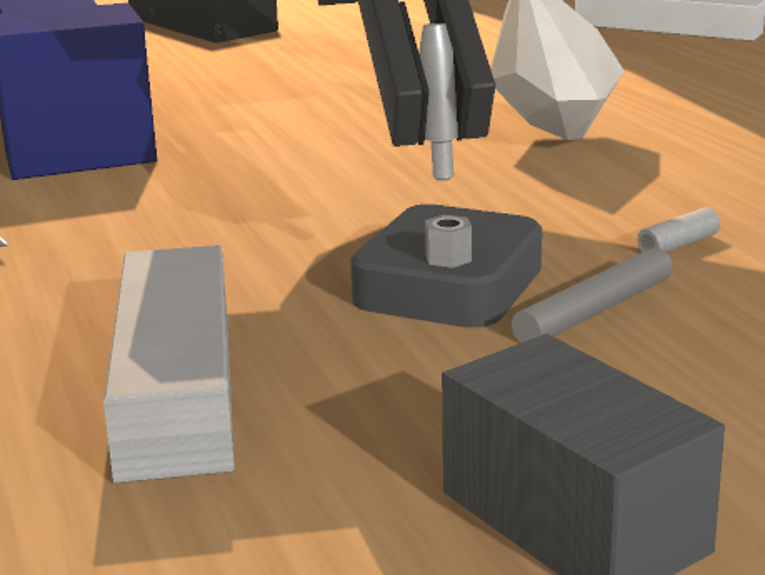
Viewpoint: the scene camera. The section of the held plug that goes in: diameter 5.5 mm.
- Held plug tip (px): (443, 179)
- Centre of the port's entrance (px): (448, 223)
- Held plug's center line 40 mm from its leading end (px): (434, 25)
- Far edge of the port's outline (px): (448, 219)
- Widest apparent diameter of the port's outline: 23 px
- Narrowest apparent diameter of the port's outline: 8 px
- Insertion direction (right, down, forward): [0.02, 0.93, 0.38]
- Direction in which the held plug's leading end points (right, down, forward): [0.07, 0.96, 0.28]
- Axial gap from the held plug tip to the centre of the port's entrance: 13 mm
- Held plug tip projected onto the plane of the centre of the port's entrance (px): (444, 224)
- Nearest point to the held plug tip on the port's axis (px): (447, 178)
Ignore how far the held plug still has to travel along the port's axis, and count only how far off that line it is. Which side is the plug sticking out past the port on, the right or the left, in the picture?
left
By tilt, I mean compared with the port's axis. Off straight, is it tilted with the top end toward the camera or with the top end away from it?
Top away
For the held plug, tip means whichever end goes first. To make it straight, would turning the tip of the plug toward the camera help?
No
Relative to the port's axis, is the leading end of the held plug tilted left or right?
Right
